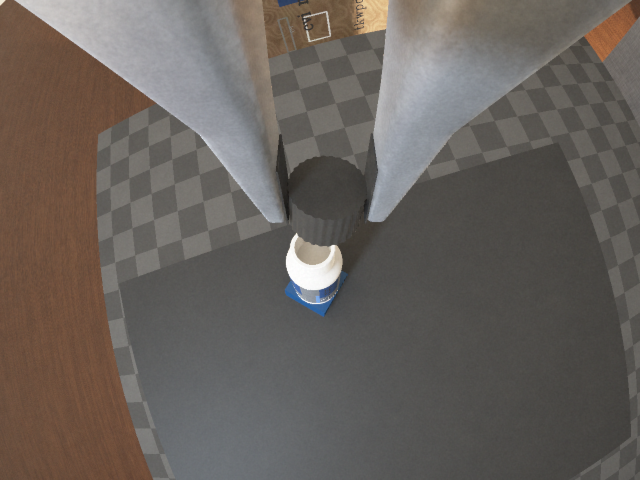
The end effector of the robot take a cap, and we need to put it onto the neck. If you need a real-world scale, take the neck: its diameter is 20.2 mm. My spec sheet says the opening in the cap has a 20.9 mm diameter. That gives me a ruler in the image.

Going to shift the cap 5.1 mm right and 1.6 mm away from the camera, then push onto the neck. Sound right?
No. That move goes the wrong way. Tilt the cap's tail end 4 degrees left and 6 degrees toward the camera, pivoting on its leading end. Move the cap 5.1 mm left and 1.6 mm away from the camera. Then push it straight on.
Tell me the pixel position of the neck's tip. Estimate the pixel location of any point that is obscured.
(312, 247)
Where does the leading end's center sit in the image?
(324, 214)
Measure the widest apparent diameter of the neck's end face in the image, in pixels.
44 px
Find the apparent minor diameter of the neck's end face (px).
41 px
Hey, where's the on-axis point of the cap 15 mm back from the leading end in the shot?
(327, 188)
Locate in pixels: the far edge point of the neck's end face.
(311, 227)
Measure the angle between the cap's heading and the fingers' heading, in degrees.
5 degrees
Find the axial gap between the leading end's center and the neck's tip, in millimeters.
35.8 mm
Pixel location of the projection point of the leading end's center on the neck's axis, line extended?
(309, 211)
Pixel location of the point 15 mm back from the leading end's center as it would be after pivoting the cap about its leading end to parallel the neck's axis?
(324, 192)
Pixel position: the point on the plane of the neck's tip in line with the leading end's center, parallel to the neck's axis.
(324, 250)
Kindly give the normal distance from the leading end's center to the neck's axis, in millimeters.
5.4 mm
